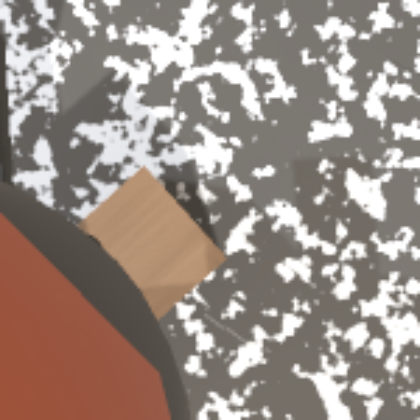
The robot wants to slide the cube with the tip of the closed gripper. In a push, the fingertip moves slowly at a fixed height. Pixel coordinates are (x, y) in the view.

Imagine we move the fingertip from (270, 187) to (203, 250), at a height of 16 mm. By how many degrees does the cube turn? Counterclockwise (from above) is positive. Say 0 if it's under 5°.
-29
